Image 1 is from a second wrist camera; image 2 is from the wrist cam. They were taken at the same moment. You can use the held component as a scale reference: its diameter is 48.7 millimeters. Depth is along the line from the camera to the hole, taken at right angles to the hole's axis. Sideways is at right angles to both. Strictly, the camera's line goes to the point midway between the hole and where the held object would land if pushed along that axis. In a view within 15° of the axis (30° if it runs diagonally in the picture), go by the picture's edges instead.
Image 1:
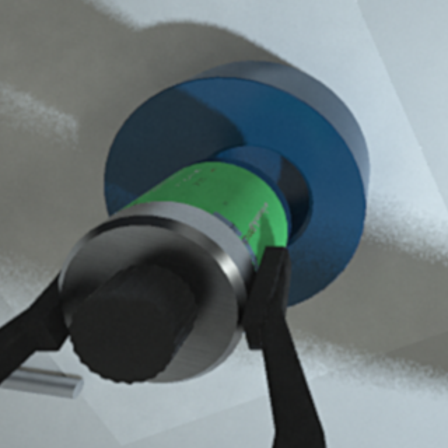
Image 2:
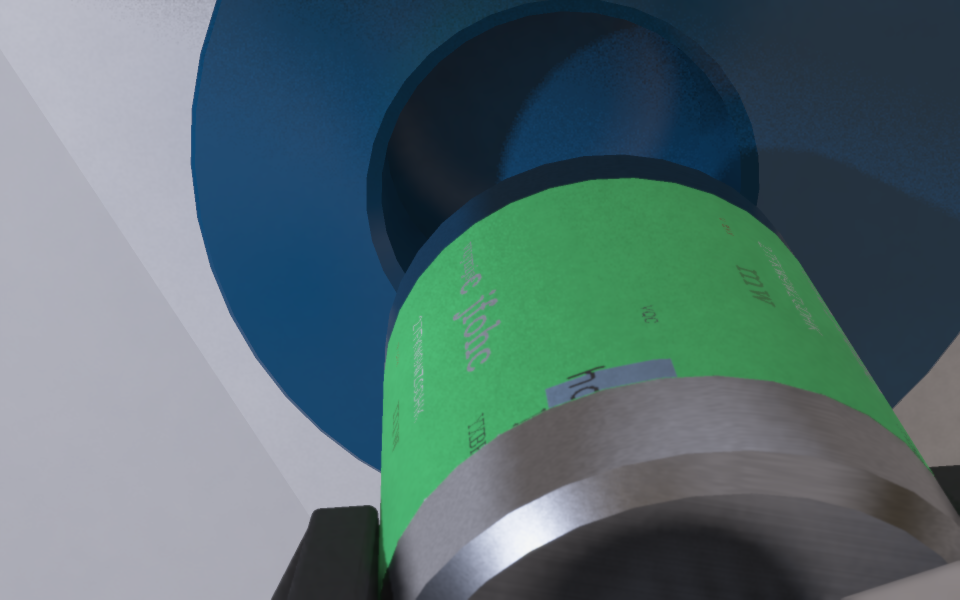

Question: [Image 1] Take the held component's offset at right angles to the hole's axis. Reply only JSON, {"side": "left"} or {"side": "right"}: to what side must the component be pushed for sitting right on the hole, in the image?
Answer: {"side": "right"}

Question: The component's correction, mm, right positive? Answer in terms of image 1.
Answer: 4 mm

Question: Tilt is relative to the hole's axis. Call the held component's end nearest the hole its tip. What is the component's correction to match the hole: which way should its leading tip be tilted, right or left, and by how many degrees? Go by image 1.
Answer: Left, 3.0 degrees

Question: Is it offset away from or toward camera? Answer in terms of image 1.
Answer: Toward

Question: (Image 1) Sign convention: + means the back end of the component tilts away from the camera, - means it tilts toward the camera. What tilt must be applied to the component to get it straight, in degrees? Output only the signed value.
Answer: +3.9

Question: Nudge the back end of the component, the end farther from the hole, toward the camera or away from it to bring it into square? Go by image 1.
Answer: Away from it

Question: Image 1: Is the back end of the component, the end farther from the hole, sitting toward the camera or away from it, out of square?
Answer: Toward the camera
